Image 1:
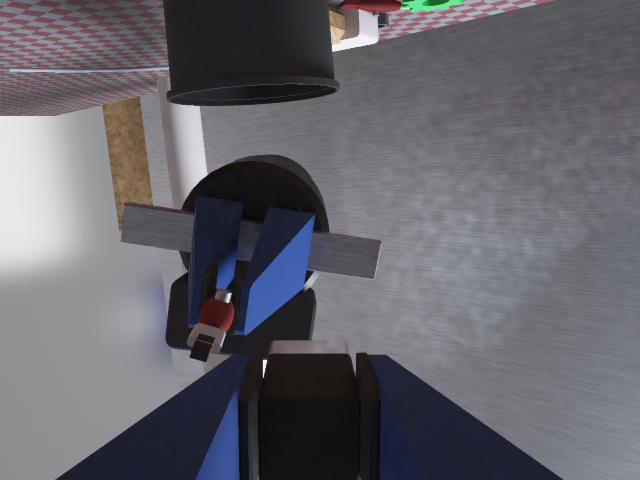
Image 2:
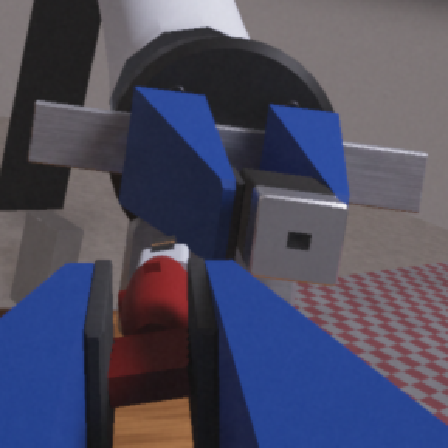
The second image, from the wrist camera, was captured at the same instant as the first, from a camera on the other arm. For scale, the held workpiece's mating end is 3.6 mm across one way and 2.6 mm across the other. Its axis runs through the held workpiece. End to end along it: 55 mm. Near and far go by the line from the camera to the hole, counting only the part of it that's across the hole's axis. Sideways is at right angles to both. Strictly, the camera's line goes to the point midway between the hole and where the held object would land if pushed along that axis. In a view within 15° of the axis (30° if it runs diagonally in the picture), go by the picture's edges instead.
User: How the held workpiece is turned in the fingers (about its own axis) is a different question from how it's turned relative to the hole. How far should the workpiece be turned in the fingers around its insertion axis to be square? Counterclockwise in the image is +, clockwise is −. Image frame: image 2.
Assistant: -8°
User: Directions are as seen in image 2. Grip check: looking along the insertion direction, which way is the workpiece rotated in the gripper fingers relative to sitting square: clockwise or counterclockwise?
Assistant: Counterclockwise
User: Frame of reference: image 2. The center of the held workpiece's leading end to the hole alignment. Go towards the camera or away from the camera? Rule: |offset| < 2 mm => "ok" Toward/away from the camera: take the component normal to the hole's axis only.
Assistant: away
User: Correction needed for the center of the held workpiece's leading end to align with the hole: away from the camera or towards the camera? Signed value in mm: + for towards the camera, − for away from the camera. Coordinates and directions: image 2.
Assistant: -10
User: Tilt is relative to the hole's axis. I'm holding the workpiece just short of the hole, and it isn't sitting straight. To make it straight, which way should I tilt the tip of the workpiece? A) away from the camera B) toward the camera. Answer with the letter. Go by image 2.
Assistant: B
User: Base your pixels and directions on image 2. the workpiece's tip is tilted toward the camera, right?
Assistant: no
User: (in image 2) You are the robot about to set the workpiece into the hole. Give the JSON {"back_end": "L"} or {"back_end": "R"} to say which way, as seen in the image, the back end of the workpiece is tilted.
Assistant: {"back_end": "L"}
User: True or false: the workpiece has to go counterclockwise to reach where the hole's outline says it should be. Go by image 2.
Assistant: False.
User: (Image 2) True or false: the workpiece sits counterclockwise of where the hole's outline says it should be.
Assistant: True.
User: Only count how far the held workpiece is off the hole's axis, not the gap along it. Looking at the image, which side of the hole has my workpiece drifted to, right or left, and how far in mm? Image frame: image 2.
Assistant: Left, 20 mm
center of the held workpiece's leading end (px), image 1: (199, 354)
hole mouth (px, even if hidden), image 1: (309, 374)
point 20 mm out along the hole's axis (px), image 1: (309, 338)
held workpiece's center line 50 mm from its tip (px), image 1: (224, 299)
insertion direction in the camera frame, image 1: [0.00, 0.14, -0.99]
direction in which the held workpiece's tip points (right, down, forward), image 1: [0.07, 0.09, -0.99]
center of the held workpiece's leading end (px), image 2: (165, 244)
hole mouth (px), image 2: (298, 241)
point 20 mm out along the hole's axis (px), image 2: (329, 281)
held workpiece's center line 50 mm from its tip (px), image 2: (151, 364)
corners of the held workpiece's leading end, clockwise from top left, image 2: (152, 238), (175, 235), (177, 251), (155, 254)
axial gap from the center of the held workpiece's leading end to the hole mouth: 4 mm
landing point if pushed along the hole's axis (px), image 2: (164, 237)
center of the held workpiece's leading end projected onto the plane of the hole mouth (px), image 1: (194, 362)
